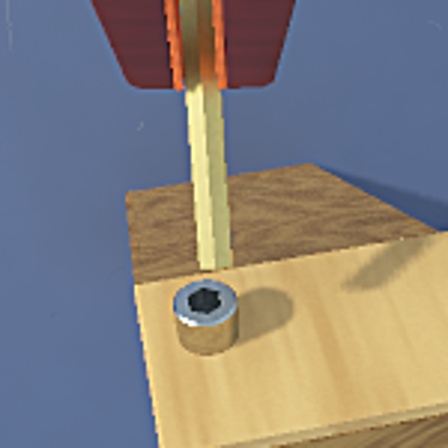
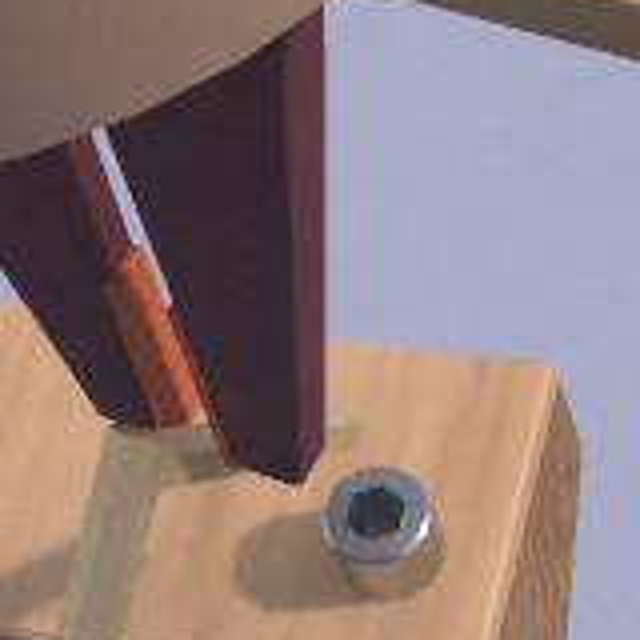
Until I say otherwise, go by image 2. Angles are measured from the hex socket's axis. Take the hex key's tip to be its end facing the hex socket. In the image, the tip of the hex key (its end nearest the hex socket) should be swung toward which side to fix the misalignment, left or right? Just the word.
left
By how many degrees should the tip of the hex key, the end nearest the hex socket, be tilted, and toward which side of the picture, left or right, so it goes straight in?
23° to the left
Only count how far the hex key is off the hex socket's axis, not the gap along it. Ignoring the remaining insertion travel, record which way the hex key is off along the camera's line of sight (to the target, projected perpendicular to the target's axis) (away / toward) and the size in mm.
Away, 3 mm
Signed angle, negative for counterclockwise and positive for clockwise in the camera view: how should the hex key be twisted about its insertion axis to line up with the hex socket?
-12°
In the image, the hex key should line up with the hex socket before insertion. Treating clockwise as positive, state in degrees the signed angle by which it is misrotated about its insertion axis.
+12°
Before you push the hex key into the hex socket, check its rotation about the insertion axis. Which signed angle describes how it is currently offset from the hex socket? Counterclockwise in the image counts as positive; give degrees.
-12°
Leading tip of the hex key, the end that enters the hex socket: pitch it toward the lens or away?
Toward the lens
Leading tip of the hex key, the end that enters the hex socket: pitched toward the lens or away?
Away
